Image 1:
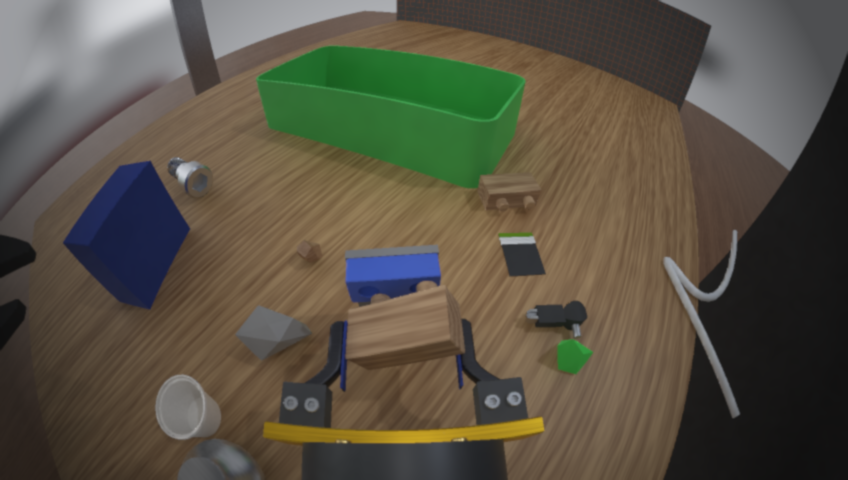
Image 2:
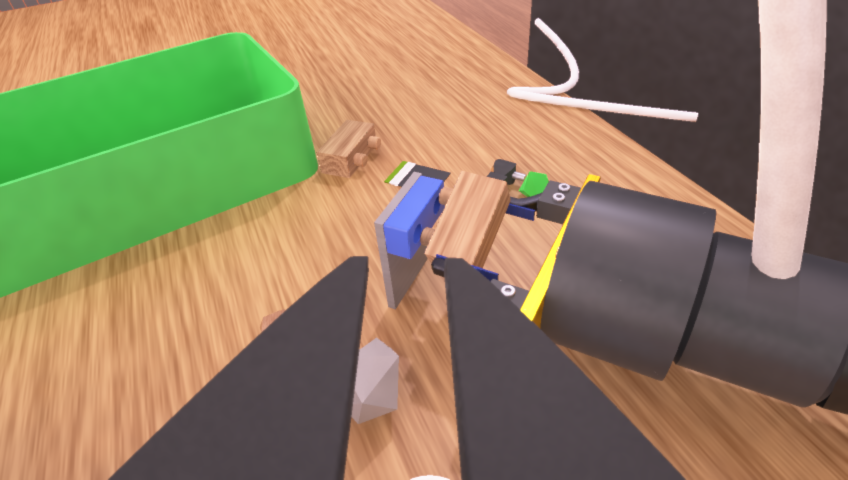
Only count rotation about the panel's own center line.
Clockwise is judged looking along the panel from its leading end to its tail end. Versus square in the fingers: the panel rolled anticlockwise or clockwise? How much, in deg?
clockwise, 25 degrees
